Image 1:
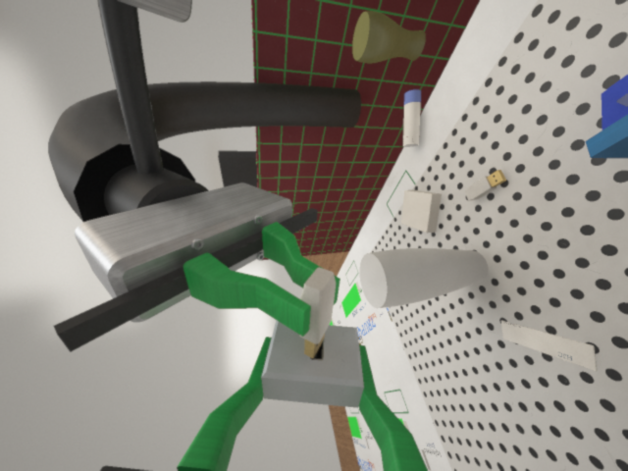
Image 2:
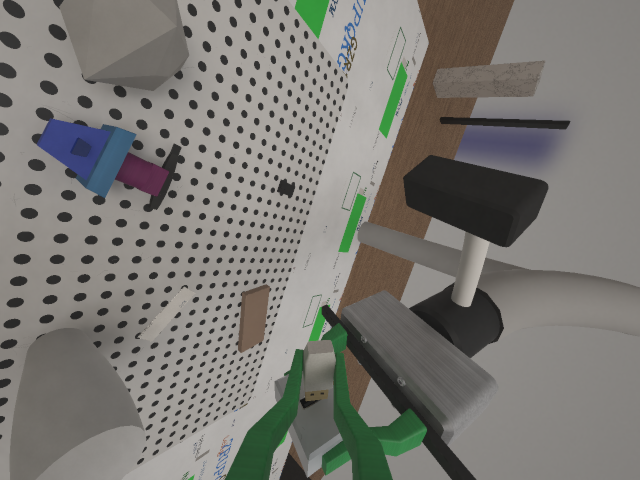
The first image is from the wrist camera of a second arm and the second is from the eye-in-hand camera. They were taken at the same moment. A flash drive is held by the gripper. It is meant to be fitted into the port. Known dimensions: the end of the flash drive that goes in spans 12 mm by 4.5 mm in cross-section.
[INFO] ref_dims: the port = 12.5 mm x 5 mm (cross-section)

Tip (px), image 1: [314, 345]
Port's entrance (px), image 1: [317, 346]
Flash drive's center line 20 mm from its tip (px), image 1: [317, 314]
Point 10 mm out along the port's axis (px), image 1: [318, 332]
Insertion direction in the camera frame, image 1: [-0.05, 0.87, 0.50]
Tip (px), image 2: [316, 396]
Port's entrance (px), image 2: [311, 398]
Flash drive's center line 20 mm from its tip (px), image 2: [318, 372]
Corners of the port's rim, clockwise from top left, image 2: [299, 400], [319, 389], [323, 397], [303, 409]
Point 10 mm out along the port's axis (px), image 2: [312, 387]
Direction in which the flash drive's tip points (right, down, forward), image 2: [-0.06, 0.89, 0.46]
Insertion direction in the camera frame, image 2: [-0.06, 0.89, 0.46]
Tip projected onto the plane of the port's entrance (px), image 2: [315, 399]
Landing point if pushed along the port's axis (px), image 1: [314, 349]

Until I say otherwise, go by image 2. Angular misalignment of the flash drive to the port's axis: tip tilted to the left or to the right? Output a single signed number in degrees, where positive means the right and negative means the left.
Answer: 0.0

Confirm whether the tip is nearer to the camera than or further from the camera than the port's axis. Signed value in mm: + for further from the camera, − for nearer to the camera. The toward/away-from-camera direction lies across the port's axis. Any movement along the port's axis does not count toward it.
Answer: 0.0

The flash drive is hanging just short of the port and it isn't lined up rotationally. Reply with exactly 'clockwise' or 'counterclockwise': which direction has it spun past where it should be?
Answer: clockwise

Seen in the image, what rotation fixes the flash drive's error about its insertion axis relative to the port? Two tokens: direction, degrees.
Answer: anticlockwise 22.7

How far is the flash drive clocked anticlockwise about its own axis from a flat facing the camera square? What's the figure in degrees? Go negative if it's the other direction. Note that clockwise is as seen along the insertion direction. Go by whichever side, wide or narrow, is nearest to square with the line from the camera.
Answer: 12.2

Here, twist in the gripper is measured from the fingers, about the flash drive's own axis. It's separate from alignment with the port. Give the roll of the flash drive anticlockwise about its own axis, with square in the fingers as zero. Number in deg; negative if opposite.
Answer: 11.2
